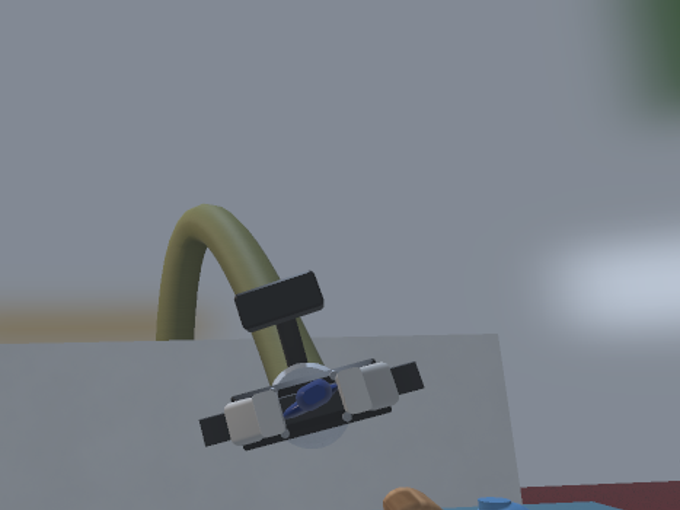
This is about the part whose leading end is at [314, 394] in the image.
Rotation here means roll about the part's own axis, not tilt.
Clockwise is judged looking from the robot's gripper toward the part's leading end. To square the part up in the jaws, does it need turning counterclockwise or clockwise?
counterclockwise
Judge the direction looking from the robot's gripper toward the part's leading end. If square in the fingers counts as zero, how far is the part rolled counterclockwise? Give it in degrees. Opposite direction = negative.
-14
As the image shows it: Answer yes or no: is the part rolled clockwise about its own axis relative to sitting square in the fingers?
no
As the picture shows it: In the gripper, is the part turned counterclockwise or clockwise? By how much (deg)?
counterclockwise, 14°
